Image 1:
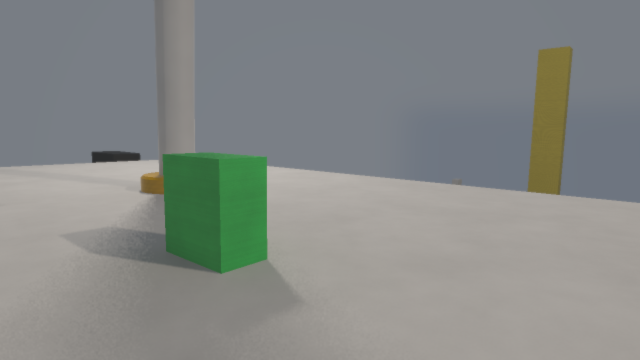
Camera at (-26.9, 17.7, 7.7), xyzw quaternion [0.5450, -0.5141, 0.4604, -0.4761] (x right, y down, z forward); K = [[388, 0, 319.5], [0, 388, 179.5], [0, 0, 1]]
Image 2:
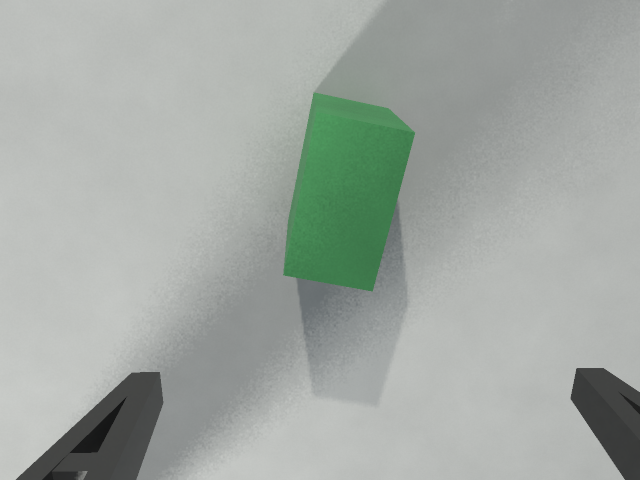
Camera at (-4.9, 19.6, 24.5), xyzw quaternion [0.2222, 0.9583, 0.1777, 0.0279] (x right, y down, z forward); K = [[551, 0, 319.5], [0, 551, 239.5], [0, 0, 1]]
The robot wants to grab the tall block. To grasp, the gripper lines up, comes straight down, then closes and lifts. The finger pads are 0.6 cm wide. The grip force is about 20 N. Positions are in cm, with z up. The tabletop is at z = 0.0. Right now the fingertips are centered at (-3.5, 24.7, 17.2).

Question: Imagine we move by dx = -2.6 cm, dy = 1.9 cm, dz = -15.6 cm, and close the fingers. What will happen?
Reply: A finger hits the tall block on the way in.

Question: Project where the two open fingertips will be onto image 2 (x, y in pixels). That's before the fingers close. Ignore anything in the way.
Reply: (327, 177) and (478, 177)
